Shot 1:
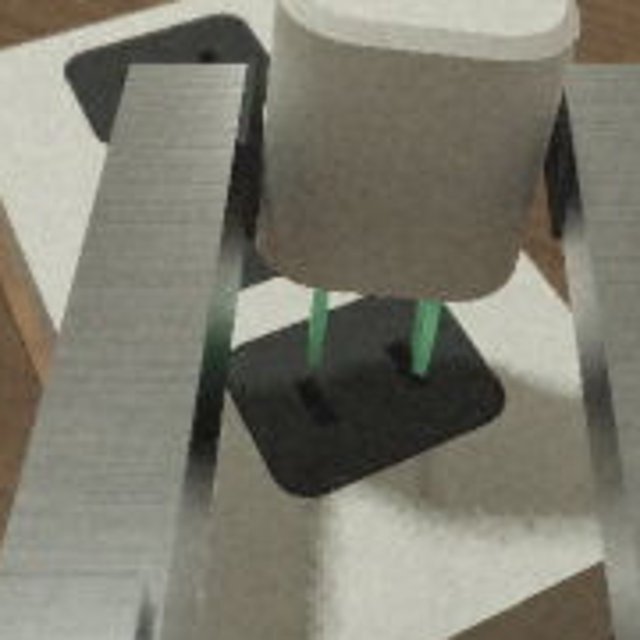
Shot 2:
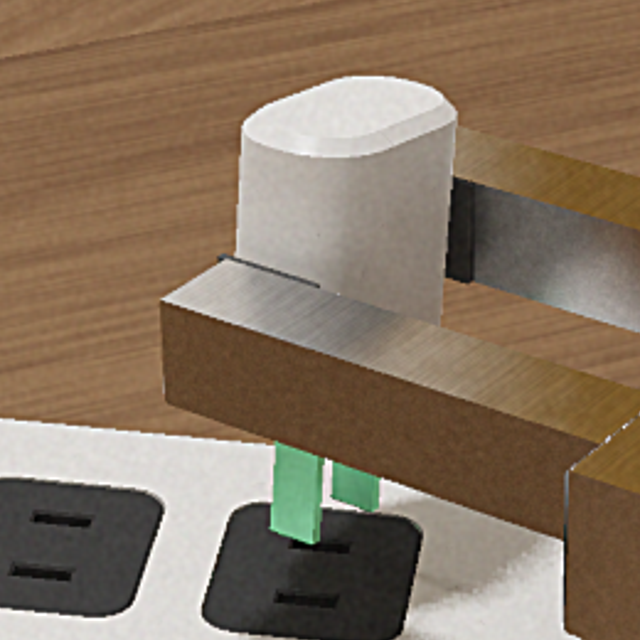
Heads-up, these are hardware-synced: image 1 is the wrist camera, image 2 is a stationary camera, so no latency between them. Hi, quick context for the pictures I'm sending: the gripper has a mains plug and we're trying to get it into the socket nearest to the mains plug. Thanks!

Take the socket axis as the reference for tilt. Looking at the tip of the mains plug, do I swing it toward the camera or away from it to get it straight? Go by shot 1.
Away
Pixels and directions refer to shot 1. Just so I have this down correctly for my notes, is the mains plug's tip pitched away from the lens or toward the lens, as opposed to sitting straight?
Toward
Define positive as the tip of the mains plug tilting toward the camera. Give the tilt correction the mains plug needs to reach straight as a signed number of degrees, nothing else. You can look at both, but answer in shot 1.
-3
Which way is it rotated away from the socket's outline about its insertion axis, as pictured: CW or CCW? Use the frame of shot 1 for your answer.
CW
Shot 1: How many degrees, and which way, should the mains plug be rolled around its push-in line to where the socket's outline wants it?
28° counterclockwise.
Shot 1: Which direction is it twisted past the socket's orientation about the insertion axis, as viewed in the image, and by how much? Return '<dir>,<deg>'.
clockwise,28
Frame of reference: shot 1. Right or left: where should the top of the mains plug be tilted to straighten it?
left
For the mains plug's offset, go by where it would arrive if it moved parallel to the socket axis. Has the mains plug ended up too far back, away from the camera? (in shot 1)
No
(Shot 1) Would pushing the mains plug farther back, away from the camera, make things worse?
No
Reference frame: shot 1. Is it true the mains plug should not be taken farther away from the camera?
No
